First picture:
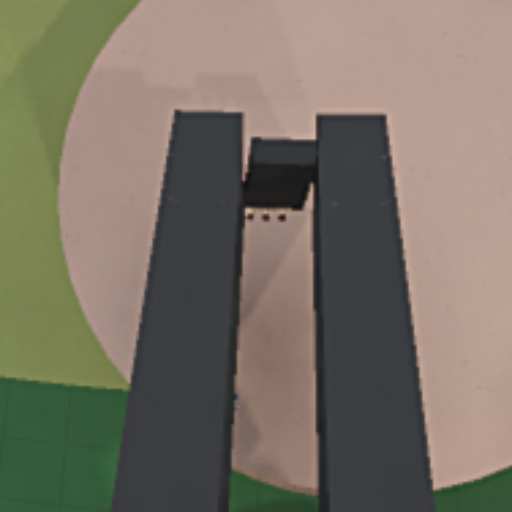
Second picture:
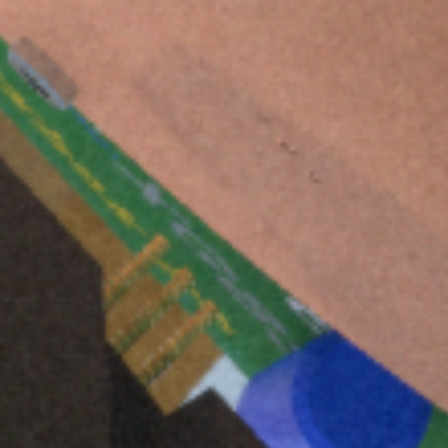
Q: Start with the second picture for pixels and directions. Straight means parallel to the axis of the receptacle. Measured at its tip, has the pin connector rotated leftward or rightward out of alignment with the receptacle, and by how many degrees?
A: Rightward, 4°
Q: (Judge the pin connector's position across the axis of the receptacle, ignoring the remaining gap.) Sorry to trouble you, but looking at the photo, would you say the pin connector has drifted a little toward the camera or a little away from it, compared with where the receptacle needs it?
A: toward
